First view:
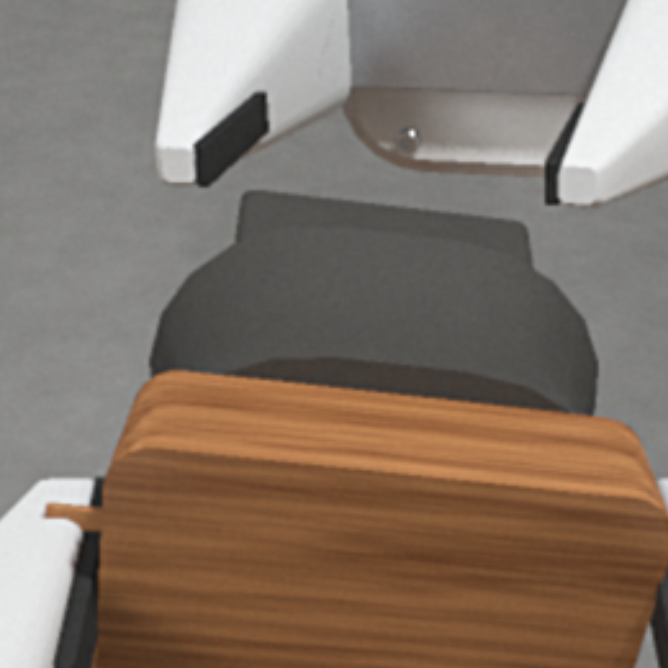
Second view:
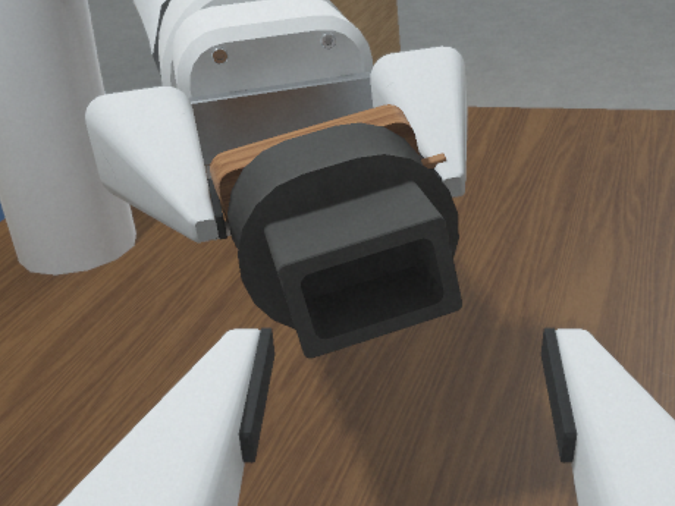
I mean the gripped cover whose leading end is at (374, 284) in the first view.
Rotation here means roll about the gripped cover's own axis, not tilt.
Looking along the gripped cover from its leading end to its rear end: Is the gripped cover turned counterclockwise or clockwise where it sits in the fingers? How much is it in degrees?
8 degrees counterclockwise
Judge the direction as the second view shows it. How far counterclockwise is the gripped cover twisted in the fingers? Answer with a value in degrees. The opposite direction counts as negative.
8
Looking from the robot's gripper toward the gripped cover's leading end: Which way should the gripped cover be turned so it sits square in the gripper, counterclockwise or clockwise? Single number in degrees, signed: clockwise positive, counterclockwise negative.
-8
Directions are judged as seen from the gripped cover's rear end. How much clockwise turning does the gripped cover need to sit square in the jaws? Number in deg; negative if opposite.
-8
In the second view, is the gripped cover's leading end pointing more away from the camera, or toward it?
toward
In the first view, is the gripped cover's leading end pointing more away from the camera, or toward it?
away
